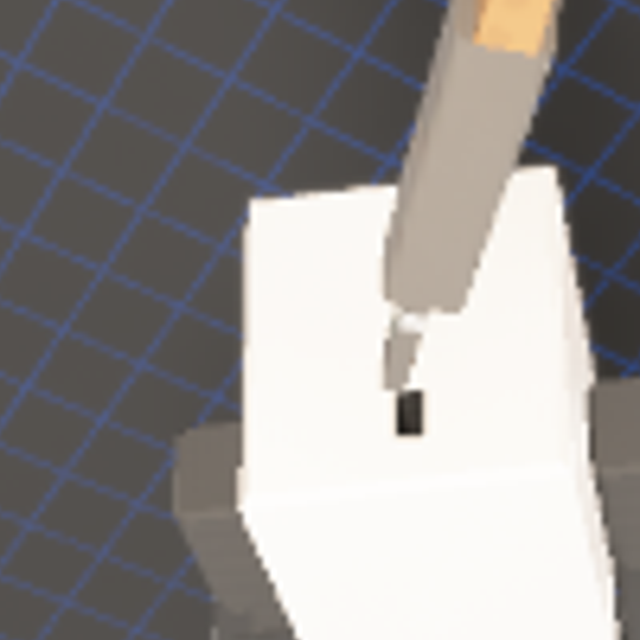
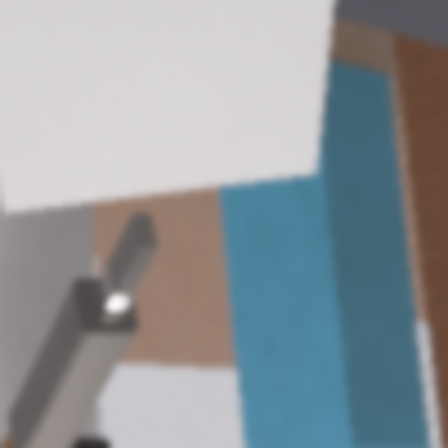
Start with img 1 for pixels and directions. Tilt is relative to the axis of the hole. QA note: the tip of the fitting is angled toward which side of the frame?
Left
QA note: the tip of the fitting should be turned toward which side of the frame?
Right
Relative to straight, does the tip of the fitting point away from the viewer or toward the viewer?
away
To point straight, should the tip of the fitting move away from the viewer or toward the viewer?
toward
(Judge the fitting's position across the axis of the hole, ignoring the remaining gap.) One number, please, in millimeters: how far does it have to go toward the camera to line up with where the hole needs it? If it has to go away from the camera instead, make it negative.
-3.1 mm
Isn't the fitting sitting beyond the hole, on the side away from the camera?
No
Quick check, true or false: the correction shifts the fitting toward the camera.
False
